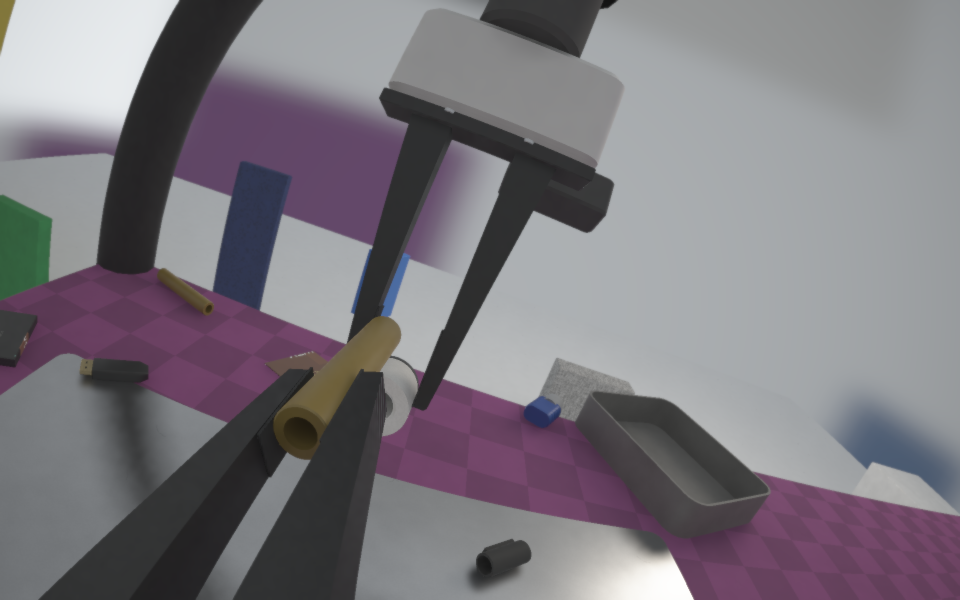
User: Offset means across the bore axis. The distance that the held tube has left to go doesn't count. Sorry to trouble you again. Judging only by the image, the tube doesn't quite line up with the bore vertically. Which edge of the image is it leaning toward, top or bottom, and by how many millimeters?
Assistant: Top, 31.4 mm

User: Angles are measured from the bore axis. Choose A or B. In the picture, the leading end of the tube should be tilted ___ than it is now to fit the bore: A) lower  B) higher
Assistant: A

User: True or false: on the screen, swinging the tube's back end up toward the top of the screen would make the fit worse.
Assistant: False

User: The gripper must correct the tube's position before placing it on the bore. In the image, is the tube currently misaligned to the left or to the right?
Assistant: To the right

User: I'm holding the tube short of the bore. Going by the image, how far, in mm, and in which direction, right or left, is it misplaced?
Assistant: 6.5 mm, right
